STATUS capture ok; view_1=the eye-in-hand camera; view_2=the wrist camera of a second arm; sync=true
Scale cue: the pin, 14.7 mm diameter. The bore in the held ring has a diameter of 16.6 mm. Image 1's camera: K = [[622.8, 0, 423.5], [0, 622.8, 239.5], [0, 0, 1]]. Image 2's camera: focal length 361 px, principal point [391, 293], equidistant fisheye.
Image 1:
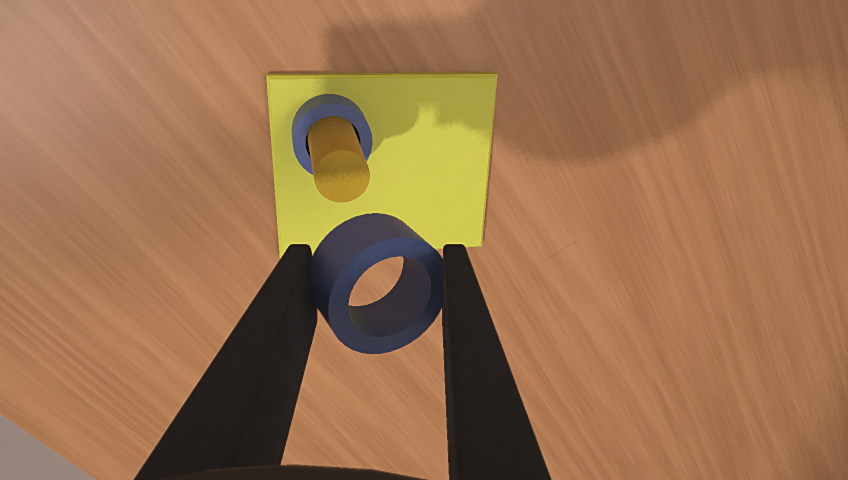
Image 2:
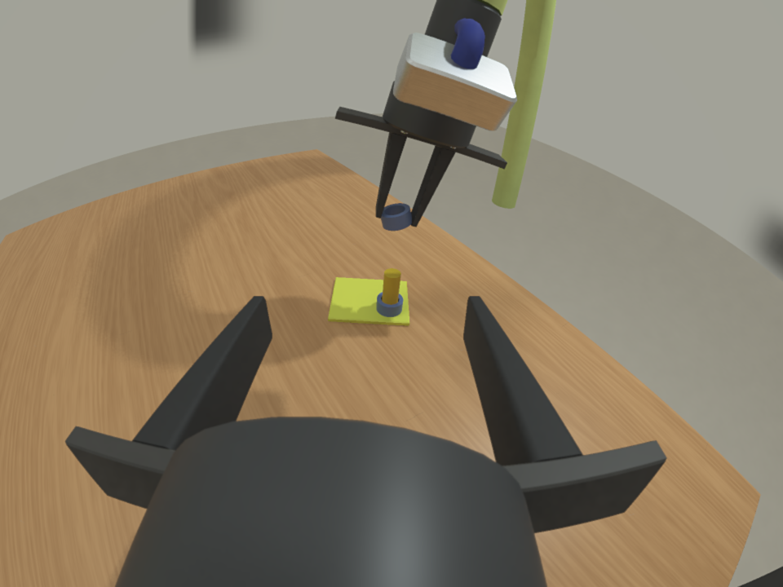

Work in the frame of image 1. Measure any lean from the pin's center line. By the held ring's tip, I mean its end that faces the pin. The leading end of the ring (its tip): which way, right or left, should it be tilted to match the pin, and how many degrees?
Right, 15.2°
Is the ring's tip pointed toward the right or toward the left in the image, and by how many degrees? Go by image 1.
Toward the left, 15.2°
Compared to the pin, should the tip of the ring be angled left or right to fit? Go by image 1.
Right.
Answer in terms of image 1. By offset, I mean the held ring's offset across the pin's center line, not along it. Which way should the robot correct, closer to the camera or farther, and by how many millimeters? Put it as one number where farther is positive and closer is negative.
-1 mm
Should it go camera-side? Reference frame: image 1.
Yes.
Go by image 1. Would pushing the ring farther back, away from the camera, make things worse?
Yes
